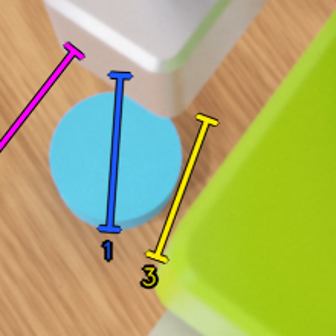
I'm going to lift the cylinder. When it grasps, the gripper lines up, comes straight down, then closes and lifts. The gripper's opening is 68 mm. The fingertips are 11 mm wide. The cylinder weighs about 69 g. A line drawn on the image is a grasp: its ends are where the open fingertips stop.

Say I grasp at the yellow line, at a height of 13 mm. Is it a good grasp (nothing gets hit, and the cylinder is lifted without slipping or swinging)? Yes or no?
No
